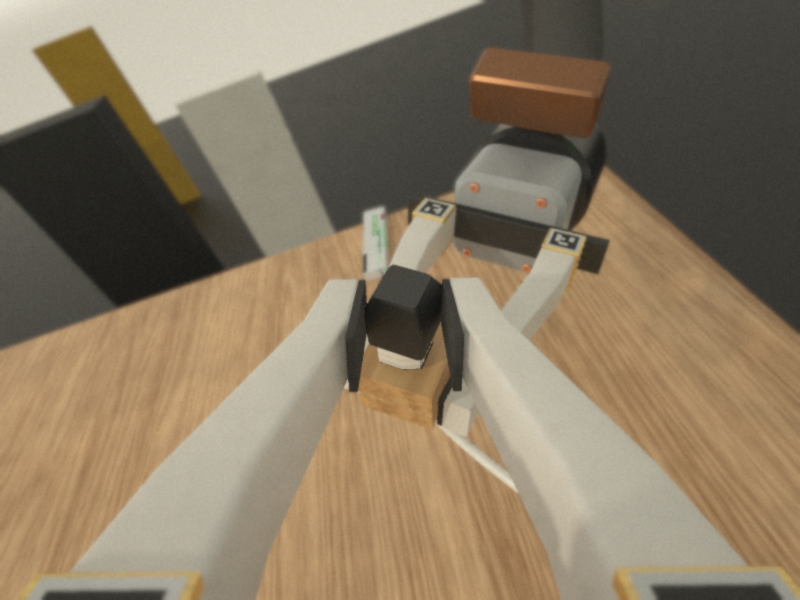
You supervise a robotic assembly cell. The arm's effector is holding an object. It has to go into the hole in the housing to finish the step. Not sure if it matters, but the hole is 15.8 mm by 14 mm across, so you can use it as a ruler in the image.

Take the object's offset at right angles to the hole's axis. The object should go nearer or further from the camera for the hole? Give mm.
Further, 2 mm.
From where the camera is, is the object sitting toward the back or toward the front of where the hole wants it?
front
